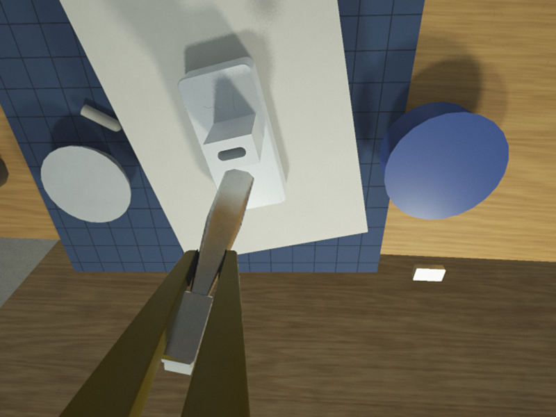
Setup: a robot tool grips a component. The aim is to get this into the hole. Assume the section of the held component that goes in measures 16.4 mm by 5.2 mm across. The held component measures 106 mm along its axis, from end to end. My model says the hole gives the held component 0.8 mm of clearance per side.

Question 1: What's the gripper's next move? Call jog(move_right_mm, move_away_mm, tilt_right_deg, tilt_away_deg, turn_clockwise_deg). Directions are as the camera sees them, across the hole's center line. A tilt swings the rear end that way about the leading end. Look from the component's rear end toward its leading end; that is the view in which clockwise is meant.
jog(-7.8, 3.7, 3, -8, -25)

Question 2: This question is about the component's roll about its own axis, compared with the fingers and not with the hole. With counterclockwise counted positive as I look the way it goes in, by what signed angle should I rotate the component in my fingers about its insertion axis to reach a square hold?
12°

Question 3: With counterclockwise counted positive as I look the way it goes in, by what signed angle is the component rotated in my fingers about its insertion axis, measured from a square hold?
-12°

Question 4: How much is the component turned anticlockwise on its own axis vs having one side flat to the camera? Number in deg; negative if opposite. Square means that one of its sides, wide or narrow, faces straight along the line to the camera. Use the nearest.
8
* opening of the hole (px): [231, 154]
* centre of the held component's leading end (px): [240, 172]
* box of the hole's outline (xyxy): [217, 147, 246, 161]
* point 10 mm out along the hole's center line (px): [229, 161]
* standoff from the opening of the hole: 26.3 mm
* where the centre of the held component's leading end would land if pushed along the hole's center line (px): [245, 152]
